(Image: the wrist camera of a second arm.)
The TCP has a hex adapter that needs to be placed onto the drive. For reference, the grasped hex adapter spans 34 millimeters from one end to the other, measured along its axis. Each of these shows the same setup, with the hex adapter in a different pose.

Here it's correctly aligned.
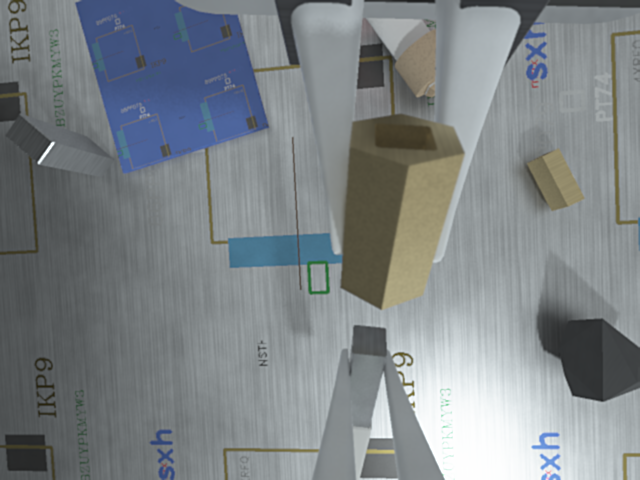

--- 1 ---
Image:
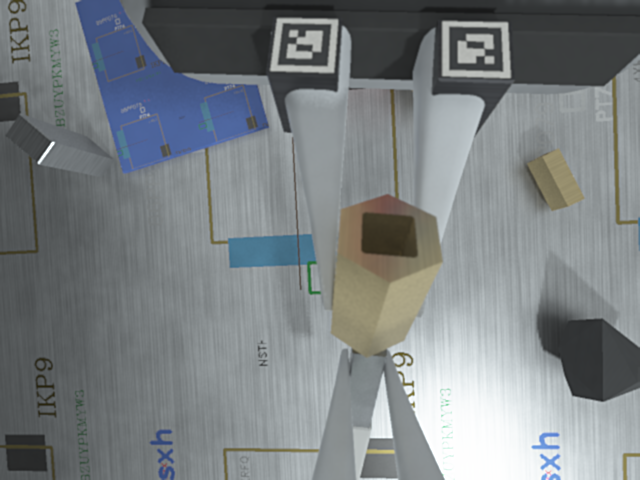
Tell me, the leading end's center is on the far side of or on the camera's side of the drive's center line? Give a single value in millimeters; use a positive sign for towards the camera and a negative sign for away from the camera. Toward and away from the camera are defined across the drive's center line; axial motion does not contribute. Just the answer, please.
1.6
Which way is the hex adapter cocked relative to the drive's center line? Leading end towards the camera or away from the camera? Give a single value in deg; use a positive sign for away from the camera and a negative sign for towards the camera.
11
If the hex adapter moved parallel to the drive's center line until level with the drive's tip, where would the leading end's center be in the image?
(363, 343)

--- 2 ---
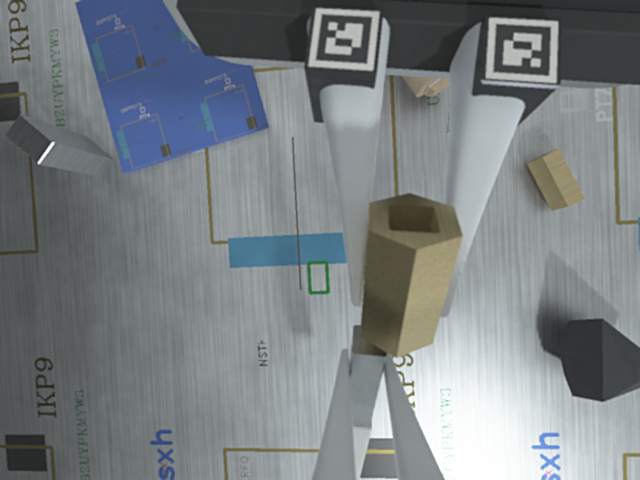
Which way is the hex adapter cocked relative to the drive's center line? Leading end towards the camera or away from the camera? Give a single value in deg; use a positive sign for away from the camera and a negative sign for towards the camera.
-2
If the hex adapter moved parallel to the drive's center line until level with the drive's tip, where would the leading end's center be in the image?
(391, 341)
